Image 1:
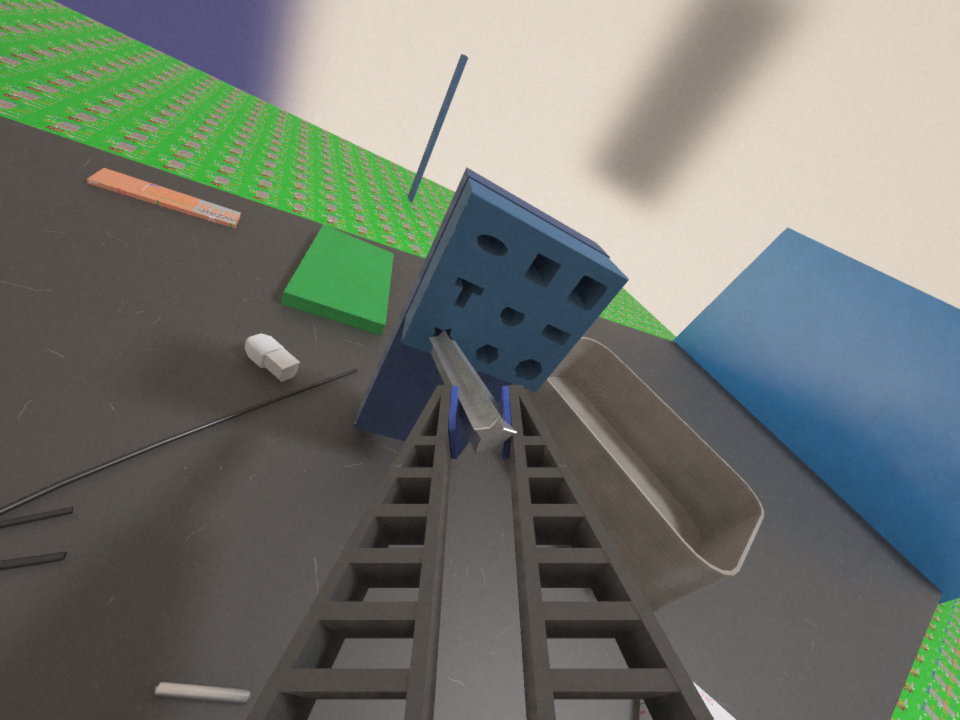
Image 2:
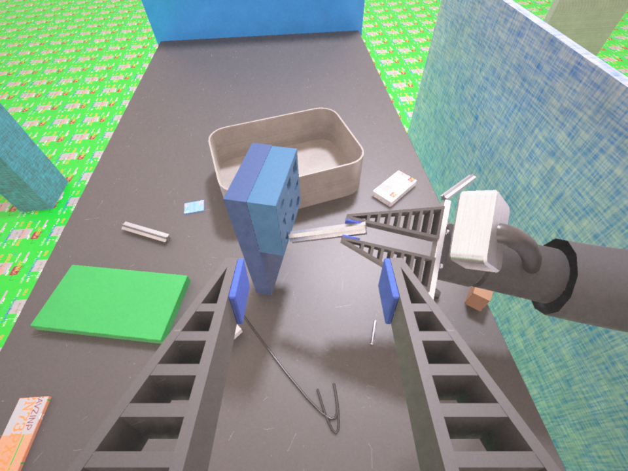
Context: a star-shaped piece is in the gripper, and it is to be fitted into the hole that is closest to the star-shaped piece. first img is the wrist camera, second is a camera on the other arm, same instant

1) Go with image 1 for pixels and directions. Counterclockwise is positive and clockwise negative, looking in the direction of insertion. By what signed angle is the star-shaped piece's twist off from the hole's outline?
+28°

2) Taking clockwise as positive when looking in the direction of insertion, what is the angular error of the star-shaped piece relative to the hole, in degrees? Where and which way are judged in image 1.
-28°

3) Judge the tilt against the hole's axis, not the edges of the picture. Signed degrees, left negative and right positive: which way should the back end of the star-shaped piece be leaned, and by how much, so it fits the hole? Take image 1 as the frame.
-11°

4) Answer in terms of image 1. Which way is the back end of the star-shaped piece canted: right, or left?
It's canted right.

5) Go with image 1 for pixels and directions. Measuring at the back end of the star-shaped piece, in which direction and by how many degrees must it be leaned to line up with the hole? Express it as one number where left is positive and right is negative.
+11°

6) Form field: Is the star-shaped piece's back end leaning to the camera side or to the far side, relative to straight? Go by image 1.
The back end leans 16° to the camera side.

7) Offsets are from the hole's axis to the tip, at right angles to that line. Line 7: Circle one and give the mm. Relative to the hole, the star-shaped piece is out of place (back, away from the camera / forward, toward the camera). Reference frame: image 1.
Back, away from the camera, 1 mm

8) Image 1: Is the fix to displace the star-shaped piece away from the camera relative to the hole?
No

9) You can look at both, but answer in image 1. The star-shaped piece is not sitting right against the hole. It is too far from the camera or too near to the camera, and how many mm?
Too far from the camera, by 1 mm.
